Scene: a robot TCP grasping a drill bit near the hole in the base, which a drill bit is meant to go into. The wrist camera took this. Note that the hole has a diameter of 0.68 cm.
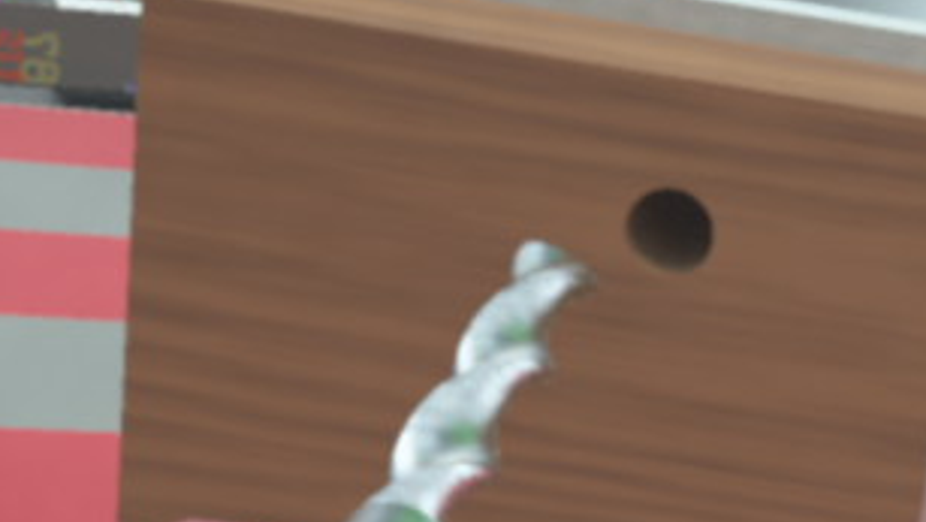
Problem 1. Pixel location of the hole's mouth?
(669, 232)

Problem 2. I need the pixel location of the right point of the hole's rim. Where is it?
(714, 233)

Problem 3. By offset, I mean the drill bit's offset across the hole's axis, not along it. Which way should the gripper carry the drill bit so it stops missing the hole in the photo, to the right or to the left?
It should carry it to the right.

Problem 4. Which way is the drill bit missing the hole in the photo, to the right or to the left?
It's missing it to the left.

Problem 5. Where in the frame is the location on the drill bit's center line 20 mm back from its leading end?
(496, 379)

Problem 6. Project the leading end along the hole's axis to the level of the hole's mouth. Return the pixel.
(597, 225)

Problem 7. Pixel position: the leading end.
(559, 270)

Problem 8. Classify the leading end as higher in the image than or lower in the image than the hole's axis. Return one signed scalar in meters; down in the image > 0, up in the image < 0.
-0.0004

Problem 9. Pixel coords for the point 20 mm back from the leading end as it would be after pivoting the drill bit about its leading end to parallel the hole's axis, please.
(498, 343)

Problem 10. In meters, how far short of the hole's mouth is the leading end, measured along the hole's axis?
Can't tell exactly from nearly end-on: about 0.0130 to 0.0310 m. A side view would help.

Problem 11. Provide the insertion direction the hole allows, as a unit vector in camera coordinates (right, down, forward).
[0.08, -0.33, 0.94]

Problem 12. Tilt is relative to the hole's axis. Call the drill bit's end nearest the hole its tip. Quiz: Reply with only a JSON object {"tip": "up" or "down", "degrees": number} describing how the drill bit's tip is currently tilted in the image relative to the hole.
{"tip": "up", "degrees": 6.7}
